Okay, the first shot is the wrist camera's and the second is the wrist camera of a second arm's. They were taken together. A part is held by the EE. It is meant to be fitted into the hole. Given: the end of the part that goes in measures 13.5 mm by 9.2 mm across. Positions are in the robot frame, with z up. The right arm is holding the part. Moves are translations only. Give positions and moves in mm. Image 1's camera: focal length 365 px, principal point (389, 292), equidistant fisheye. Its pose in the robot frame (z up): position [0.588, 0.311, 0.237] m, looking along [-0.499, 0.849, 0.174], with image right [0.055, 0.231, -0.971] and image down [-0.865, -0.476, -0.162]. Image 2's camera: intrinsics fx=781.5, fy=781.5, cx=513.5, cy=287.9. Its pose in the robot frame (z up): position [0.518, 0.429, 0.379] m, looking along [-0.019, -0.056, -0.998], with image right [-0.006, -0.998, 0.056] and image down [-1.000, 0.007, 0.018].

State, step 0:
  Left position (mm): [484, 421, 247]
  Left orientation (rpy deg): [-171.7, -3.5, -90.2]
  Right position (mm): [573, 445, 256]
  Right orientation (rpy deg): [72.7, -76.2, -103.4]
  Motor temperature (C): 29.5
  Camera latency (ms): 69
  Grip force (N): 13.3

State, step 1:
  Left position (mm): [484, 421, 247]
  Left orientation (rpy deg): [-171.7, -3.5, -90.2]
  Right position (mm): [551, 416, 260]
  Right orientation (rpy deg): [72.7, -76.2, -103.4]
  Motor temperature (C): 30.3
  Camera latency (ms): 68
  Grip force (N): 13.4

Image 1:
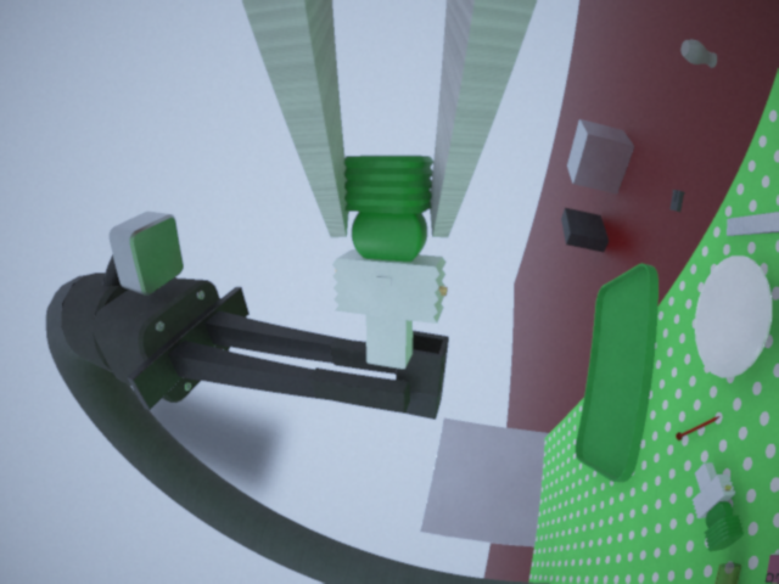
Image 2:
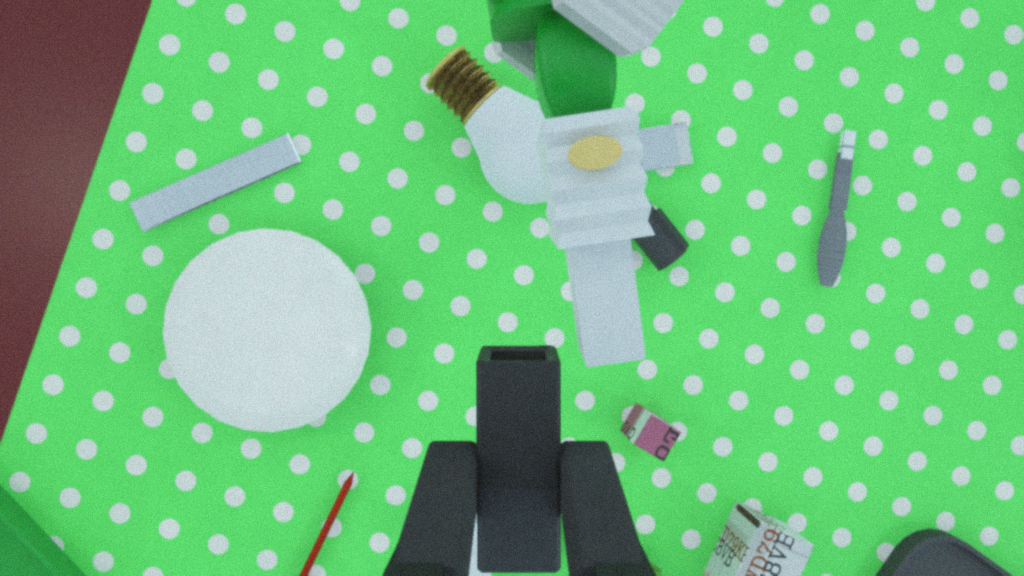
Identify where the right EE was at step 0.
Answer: [573, 445, 256]
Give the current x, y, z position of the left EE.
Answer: [484, 421, 247]
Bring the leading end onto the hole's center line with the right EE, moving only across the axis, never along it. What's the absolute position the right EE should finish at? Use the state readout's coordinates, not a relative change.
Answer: [552, 430, 250]
